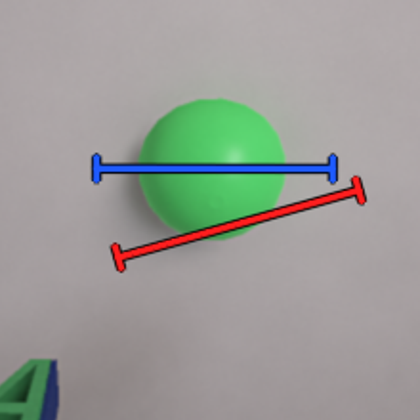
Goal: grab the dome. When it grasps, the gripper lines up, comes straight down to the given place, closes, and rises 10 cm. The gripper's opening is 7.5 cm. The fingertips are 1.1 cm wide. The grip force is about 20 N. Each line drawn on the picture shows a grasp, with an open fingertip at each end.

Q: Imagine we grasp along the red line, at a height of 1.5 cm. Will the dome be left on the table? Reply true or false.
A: true
